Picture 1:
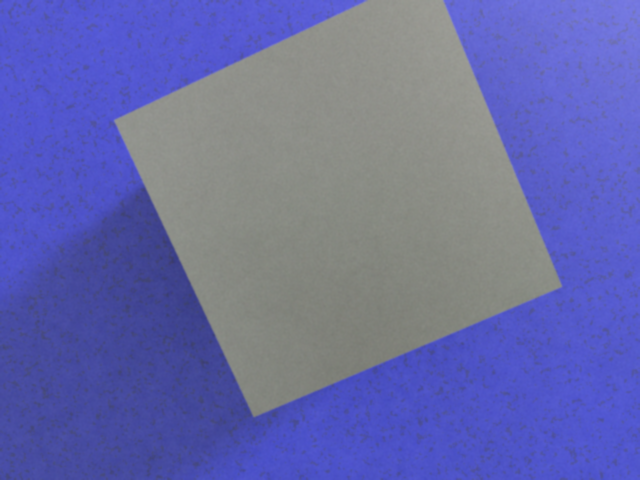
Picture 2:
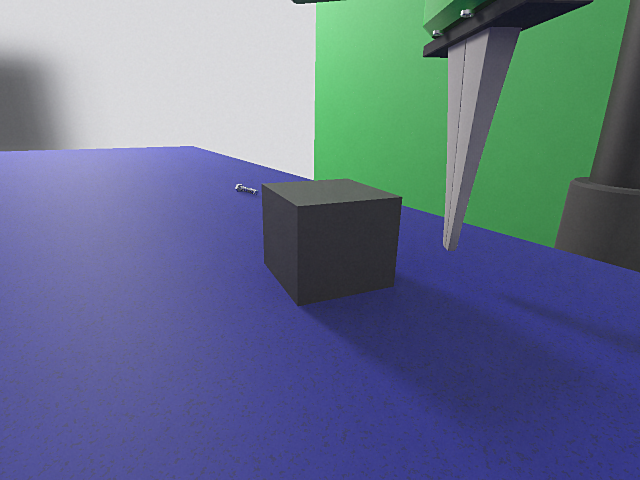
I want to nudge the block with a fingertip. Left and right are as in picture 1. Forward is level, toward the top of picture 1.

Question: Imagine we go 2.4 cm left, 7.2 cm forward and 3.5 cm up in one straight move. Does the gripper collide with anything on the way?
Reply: Yes
